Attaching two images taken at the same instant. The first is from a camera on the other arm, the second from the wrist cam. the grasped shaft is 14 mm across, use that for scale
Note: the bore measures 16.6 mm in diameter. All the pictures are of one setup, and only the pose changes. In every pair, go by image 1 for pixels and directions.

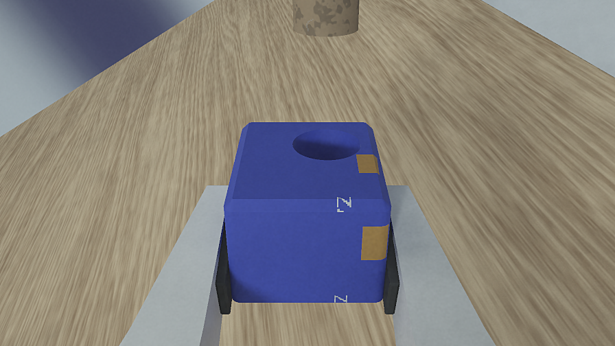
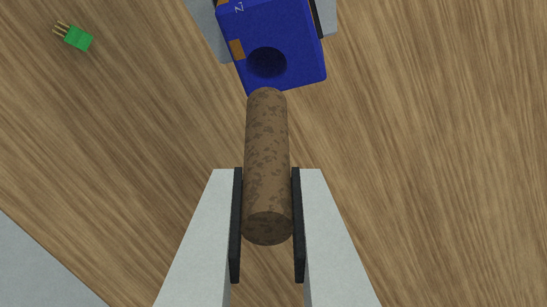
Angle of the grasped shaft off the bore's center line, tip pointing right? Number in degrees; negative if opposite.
1
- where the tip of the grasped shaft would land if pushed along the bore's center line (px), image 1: (323, 144)
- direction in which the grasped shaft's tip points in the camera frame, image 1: [0.01, 0.88, 0.47]

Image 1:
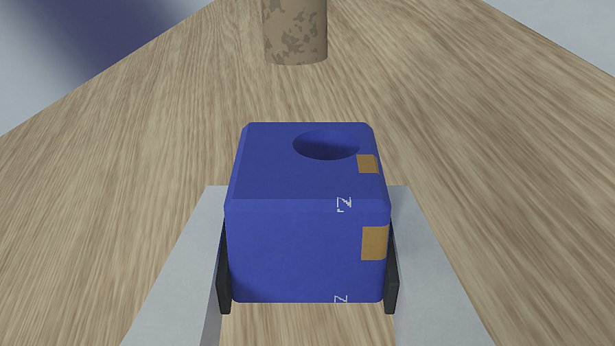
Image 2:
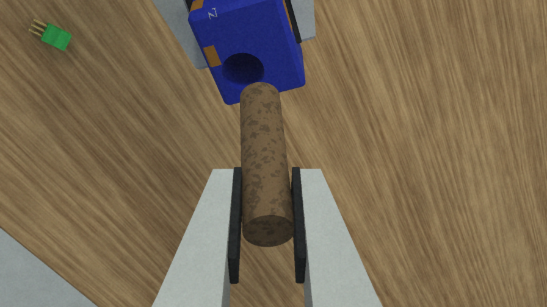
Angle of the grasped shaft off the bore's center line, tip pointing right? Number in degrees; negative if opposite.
2
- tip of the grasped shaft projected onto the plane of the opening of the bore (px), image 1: (297, 144)
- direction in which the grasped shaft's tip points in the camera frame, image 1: [0.03, 0.90, 0.43]
